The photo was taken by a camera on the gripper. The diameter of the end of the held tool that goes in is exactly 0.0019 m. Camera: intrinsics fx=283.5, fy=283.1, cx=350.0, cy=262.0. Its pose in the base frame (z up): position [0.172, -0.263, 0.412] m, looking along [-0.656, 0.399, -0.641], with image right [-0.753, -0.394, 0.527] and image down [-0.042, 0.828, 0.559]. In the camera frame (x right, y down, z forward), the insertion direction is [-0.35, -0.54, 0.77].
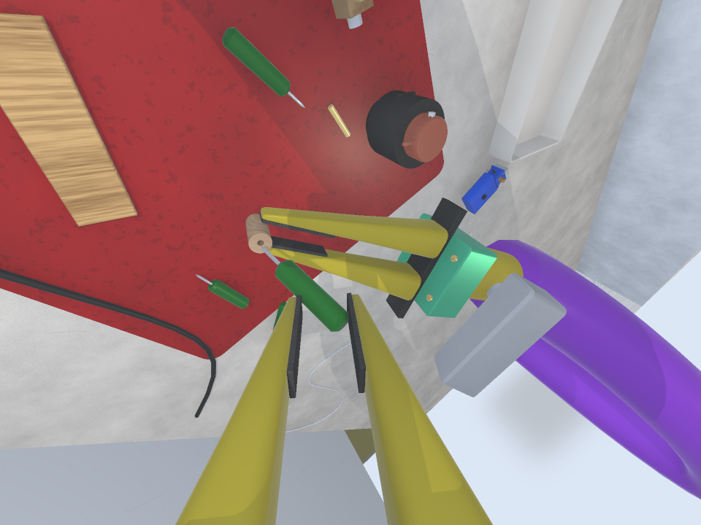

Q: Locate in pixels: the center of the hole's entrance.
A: [260, 243]
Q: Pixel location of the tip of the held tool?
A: [261, 246]
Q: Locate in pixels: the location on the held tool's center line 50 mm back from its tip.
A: [332, 315]
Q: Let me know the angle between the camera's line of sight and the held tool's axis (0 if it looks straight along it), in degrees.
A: 55.2°
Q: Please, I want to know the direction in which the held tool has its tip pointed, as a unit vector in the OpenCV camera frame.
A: [-0.72, -0.61, 0.34]
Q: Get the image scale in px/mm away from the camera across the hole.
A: 1.8
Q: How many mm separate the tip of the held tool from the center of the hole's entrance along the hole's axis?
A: 3.6 mm
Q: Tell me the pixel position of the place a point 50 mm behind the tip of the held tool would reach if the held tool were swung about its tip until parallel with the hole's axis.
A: [275, 316]
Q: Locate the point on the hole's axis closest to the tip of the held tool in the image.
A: [261, 246]
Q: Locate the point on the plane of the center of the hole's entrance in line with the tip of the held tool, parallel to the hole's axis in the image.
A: [260, 243]
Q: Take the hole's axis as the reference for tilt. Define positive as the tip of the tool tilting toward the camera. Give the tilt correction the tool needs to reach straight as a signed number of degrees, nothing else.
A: -20.1
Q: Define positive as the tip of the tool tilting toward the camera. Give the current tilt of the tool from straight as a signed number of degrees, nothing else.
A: 20.1
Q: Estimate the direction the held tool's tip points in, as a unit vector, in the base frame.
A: [0.34, -0.09, -0.94]
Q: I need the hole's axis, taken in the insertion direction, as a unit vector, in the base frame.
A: [-0.22, 0.00, -0.97]
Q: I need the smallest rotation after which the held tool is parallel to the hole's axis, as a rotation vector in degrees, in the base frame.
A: [5, 33, -1]
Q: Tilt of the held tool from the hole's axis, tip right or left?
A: left
